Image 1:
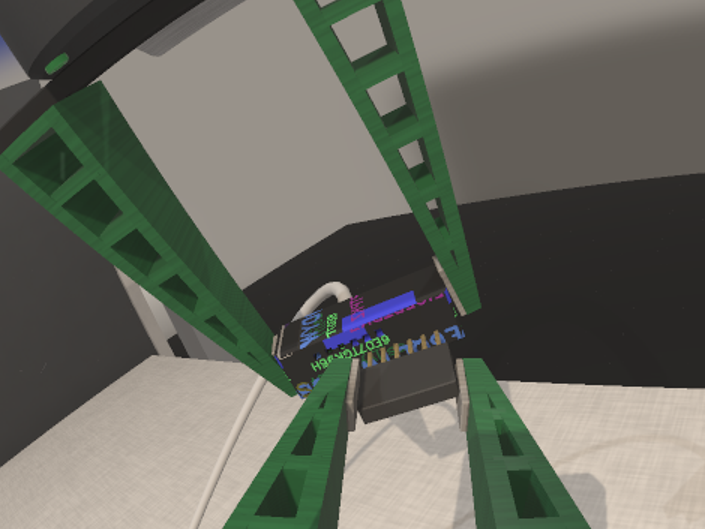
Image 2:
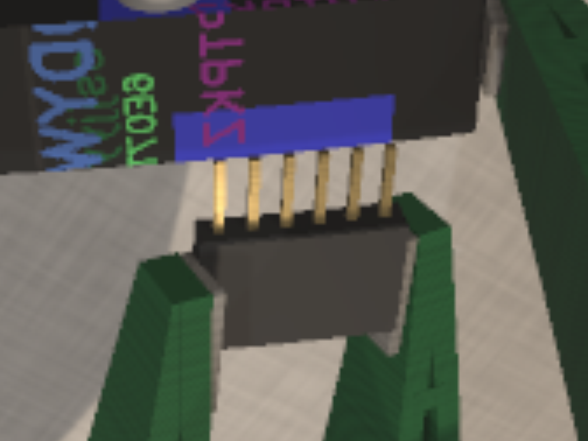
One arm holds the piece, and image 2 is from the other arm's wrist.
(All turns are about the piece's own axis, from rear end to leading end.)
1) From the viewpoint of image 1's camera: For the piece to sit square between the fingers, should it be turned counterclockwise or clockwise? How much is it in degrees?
Clockwise, 19°
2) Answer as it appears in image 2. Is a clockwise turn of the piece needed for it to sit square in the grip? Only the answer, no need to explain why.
No
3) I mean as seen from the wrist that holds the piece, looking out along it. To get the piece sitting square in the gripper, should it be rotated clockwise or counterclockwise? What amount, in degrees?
Clockwise, 19°
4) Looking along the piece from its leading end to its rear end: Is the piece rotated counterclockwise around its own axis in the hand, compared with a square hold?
No
